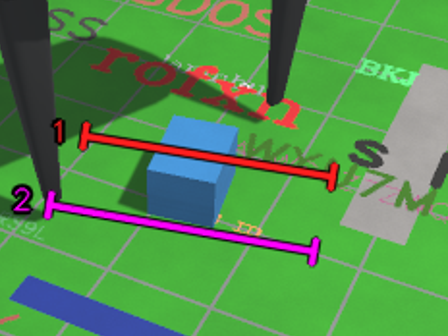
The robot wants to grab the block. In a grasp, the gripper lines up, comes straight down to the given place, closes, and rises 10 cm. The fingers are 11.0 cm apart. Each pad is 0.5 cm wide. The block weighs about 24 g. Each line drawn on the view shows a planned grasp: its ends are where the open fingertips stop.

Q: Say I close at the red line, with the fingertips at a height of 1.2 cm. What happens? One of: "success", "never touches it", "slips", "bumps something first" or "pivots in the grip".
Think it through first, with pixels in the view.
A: Open fingertips: [84, 136] and [332, 176]
Way in: clear.
The fingers overlap it by 1.3 cm from their tips.
Width at the pads: 2.8 cm
Once gripped, the pads press on it about 5° from head-on.
Weight: about 24 g
Center of mass: [193, 170], 1.1 cm horizontally from the middle of where it's gripped
The pads can hold that.
Answer: success
